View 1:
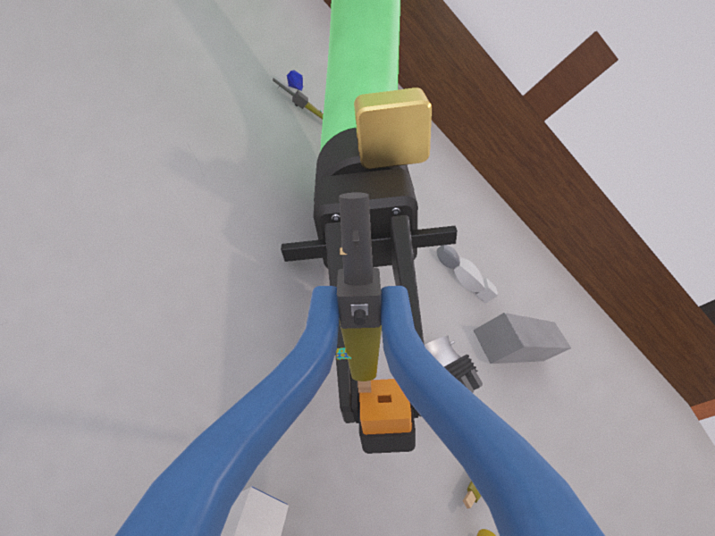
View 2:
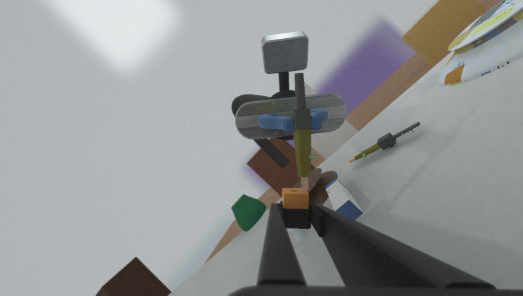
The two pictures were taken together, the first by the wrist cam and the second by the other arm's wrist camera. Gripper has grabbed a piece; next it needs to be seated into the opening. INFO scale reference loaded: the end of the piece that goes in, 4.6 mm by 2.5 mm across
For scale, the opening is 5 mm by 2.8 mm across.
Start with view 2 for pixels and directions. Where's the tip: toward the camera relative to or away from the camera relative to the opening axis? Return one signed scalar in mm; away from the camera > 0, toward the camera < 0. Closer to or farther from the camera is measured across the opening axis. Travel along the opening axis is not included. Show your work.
View 2: tip at [305, 189], opening at [294, 190]
View 1: tip at [364, 389], opening at [384, 398]
Let g be the gap along the axis, d the offset away from view 2's camera, and s the offset to the right in view 2
s ≈ 7.3 mm
In view 2 it looks 1.1 mm out along the axis: 0.96 g + 0.27 d - 0.01 s = 1.1
In view 1 it looks 3.7 mm out along the axis: 0.48 g - 0.86 d + 0.16 s = 3.7
Solving: g = 1.8 mm, d = -2.0 mm
Answer: -2.0
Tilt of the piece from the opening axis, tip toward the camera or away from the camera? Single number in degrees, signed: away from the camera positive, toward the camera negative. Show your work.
If it were straight, the piece would be seen about 75° from end-on
It's seen about 76° from end-on
Its rear end leans 76 - 75 = 1° away from the camera, so its tip points toward the camera
Answer: -1
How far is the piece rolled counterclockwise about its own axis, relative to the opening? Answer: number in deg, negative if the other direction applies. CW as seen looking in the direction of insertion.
0
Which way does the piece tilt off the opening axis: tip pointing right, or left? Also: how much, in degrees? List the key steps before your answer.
Tip at [305, 189]
50 mm back along its center line: [301, 120]
If it were straight, that would be at [305, 119]
The difference has a component of 4.4 px left
At about 1.44 px/mm, that's 4.4 / 1.44 = 3.1 mm
Its rear end leans asin(3.1 / 50) = 4° that way, so its tip points right
Answer: right, 4 degrees
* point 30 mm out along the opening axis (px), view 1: [379, 349]
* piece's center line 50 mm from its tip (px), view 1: [359, 298]
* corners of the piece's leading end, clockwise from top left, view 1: [358, 386], [371, 386], [371, 392], [358, 392]
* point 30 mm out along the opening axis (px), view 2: [295, 150]
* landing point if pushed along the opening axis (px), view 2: [305, 192]
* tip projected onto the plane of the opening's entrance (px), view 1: [365, 392]
